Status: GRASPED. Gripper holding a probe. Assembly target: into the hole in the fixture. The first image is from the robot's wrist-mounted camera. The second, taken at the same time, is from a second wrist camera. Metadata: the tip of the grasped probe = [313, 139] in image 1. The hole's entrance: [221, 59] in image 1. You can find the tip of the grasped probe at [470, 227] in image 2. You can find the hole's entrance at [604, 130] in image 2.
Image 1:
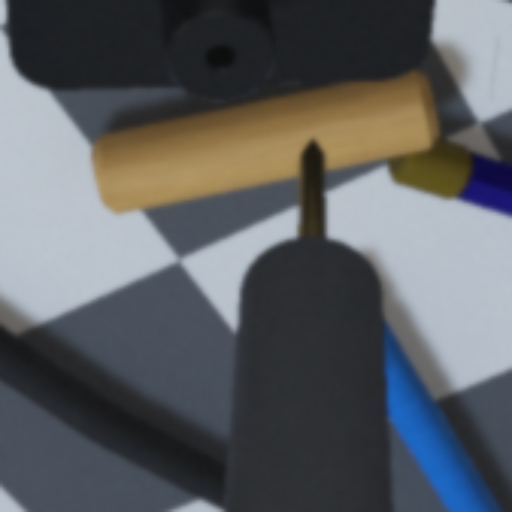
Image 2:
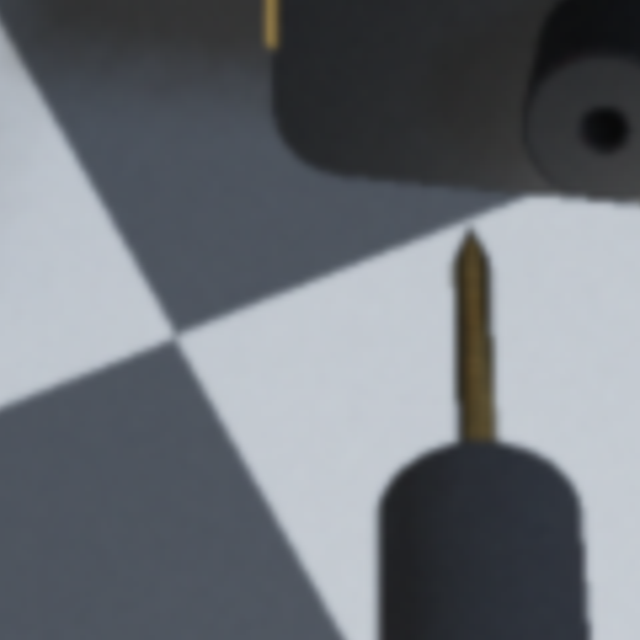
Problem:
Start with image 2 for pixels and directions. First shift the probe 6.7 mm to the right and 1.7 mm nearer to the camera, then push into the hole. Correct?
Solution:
No. Tilt the probe's rear end 8.3 degrees to the left and 9.9 degrees nearer to the camera, pivoting on its tip. Then make that move, and slide it straight in.
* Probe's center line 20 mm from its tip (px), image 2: [477, 449]
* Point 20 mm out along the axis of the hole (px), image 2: [581, 273]
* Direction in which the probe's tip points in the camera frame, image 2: [0.00, -0.64, 0.77]
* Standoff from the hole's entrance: 13.5 mm
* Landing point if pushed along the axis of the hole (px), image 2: [492, 134]
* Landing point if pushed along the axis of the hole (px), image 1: [296, 48]
